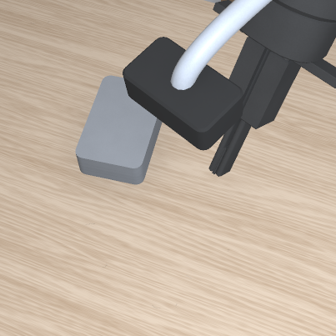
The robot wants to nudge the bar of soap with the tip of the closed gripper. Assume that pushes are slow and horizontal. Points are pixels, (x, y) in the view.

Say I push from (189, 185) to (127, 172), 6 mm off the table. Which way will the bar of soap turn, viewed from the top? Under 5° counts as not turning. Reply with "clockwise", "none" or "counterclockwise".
clockwise
